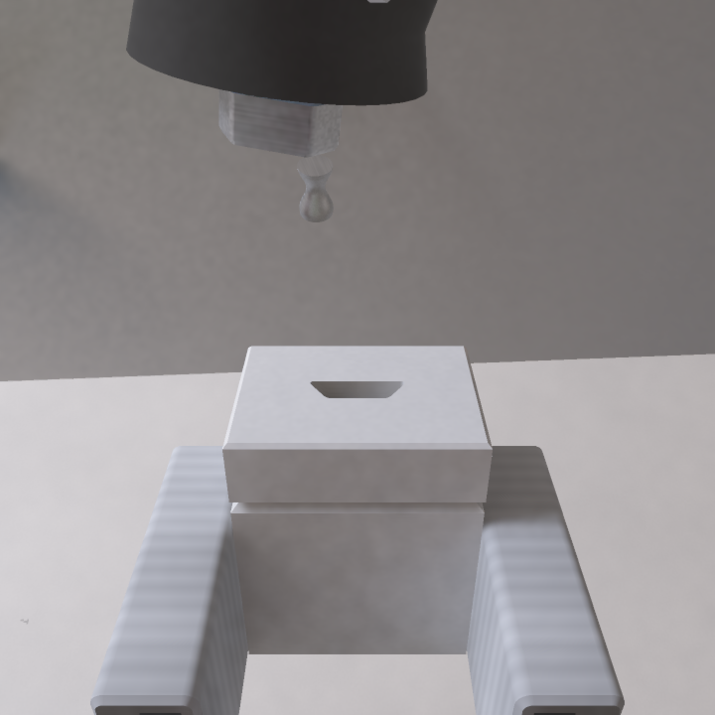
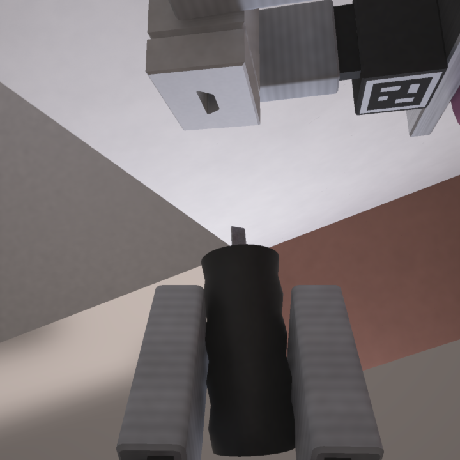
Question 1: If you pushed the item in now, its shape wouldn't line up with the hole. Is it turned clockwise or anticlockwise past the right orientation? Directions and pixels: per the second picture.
It's turned clockwise past it.
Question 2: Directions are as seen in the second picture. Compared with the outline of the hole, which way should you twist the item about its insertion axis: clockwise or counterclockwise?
Twist it counterclockwise.
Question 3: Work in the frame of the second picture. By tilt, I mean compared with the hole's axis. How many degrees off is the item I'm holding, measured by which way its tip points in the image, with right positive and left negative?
-4°
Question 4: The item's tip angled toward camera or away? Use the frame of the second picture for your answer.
away
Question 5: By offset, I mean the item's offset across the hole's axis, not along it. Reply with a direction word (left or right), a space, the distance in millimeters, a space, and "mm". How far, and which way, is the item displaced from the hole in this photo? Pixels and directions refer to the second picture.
right 5.6 mm
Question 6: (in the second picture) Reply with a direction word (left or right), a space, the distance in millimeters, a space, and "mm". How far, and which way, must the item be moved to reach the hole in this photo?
left 5.6 mm
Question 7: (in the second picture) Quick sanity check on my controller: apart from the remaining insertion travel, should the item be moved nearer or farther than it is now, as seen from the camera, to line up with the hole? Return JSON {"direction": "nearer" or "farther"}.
{"direction": "nearer"}
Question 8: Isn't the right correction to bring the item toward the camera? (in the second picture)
Yes
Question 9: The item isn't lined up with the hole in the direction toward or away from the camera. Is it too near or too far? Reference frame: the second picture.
Too far
